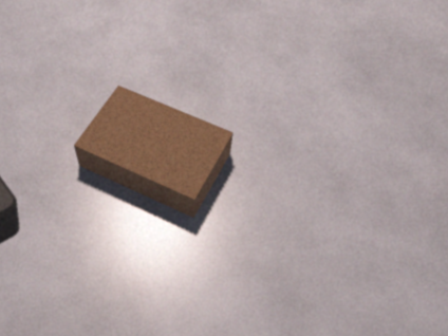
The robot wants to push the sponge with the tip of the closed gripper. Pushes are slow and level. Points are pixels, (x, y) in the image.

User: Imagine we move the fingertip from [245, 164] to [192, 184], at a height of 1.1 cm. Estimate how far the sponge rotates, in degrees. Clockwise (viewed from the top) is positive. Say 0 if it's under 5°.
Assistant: 21
